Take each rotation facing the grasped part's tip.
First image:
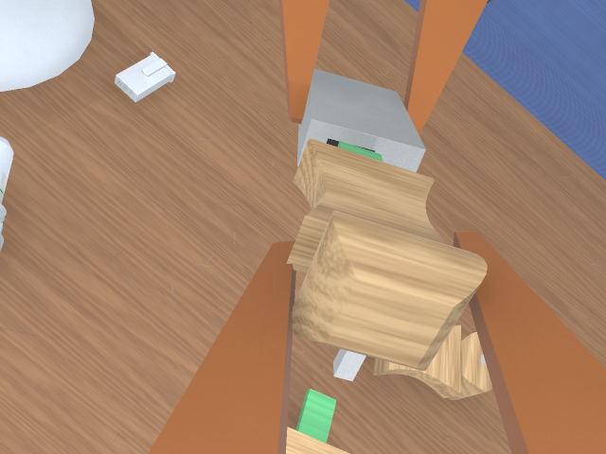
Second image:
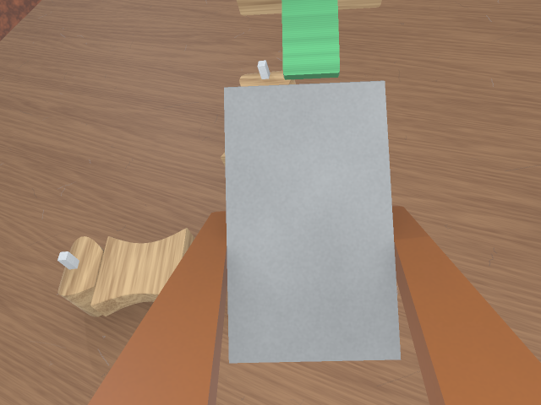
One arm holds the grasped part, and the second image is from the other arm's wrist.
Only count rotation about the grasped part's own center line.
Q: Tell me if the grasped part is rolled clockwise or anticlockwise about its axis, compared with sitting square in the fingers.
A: Anticlockwise
